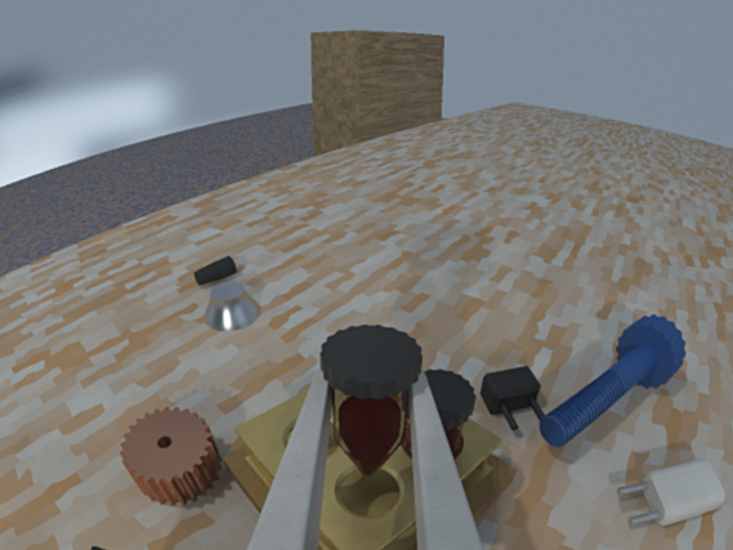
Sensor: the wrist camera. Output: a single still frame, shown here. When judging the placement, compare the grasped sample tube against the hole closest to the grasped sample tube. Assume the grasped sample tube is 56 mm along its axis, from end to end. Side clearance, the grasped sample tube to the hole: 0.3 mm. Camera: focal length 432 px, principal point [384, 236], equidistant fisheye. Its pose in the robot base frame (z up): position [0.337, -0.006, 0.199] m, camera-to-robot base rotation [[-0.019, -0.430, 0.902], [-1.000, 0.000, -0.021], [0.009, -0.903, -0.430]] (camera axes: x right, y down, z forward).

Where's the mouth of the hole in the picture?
[369, 489]
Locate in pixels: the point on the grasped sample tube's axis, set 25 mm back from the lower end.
[369, 424]
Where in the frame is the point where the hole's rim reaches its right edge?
[400, 488]
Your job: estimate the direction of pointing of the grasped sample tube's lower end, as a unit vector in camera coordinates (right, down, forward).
[-0.04, 0.94, 0.34]
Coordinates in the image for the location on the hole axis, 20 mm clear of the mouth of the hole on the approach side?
[368, 462]
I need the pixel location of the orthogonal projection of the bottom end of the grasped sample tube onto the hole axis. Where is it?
[368, 463]
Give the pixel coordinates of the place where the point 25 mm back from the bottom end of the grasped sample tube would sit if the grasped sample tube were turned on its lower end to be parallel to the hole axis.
[367, 429]
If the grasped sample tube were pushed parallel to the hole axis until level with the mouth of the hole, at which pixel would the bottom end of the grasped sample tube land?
[369, 495]
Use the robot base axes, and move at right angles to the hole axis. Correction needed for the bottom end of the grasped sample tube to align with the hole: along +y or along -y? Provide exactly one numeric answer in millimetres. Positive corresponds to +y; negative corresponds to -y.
-0.1
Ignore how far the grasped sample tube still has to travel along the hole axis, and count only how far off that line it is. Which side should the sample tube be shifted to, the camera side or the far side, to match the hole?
The far side, 3.1 mm.
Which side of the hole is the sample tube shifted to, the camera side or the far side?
The camera side, 3.1 mm.
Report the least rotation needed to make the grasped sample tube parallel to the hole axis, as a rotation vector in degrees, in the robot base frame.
[-2, -5, 0]
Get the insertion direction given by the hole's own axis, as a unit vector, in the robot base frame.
[0.00, 0.00, -1.00]
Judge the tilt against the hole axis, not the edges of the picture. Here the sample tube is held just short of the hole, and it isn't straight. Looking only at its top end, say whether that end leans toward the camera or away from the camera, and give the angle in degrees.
Away from the camera, 5°
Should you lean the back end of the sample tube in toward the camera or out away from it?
toward
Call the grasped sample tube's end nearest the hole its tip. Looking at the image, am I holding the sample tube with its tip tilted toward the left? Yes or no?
Yes
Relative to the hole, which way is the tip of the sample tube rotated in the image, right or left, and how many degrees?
Left, 2 degrees
